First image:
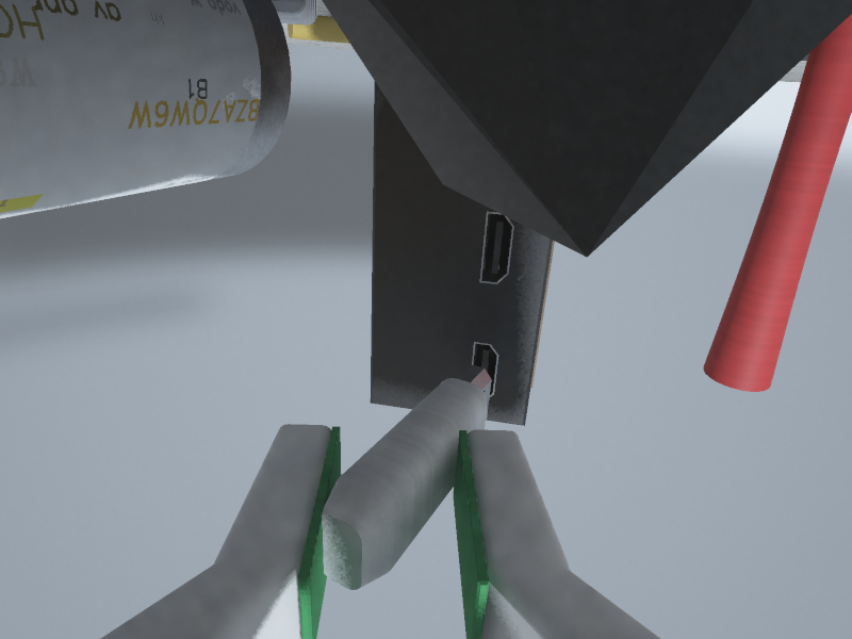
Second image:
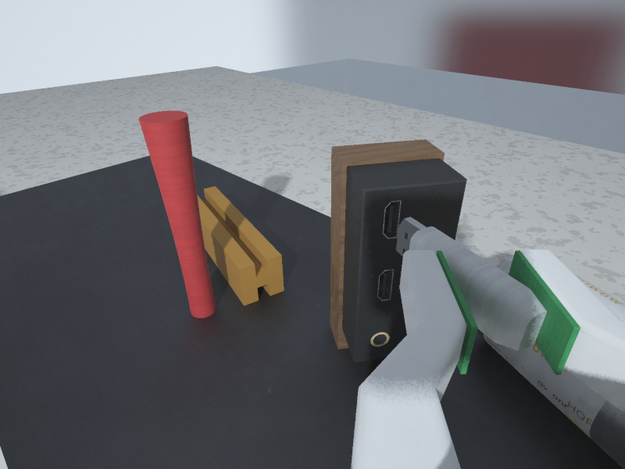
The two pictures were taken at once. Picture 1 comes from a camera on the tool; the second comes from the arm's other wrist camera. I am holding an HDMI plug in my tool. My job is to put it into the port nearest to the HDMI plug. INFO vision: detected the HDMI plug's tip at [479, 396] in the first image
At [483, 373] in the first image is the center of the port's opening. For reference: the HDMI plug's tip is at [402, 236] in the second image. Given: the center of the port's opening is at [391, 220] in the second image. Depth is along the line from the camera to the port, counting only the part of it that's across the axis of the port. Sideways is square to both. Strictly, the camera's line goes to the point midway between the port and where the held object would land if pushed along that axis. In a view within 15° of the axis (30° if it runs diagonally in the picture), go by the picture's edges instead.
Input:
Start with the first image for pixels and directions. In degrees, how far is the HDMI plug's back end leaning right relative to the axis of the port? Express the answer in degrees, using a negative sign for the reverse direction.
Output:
-18
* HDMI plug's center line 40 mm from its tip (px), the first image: [377, 509]
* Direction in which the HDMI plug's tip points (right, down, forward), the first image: [0.47, -0.32, 0.82]
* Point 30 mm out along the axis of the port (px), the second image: [426, 268]
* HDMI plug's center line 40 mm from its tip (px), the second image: [500, 307]
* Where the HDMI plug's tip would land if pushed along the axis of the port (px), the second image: [391, 220]
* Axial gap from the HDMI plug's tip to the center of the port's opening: 10.7 mm
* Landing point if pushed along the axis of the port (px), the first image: [484, 372]
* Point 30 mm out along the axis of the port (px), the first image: [469, 452]

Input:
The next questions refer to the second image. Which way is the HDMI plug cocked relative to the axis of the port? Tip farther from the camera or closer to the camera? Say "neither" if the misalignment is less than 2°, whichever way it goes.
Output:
Closer

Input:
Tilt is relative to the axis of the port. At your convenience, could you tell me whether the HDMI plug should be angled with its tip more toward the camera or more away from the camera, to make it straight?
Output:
Away
